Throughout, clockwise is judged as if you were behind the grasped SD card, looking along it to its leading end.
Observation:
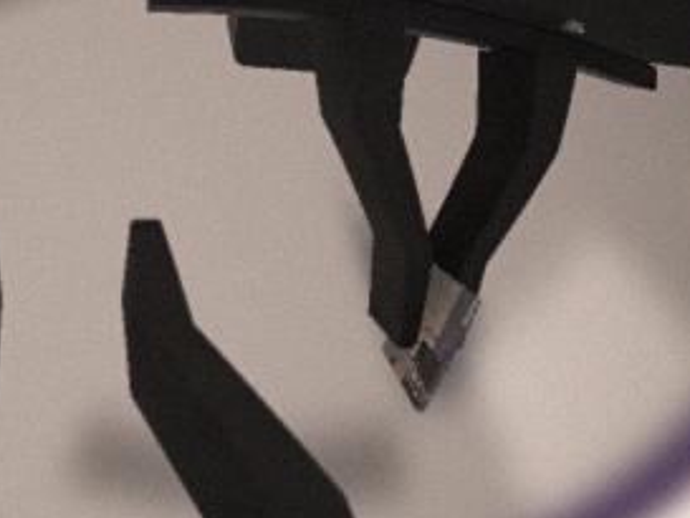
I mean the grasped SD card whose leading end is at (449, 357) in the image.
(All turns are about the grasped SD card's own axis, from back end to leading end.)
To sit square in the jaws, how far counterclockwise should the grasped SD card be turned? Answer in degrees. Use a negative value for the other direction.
-18
